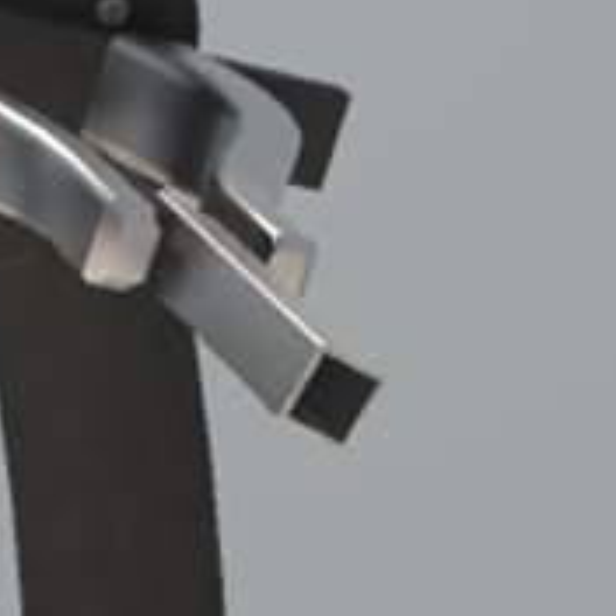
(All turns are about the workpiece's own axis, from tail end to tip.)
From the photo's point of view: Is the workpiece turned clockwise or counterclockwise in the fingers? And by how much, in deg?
14.5° clockwise

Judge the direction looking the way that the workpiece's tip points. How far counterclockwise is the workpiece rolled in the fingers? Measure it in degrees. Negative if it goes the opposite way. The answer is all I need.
+14.5
